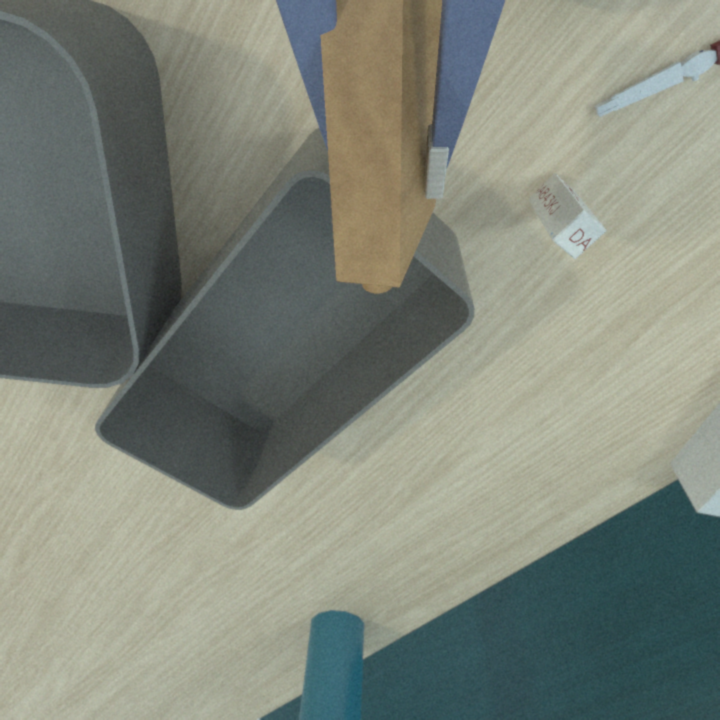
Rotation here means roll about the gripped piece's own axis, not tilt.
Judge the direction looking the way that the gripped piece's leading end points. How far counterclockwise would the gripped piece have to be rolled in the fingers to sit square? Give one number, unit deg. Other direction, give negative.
12.5

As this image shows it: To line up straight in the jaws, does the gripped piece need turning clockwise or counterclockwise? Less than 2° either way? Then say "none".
counterclockwise
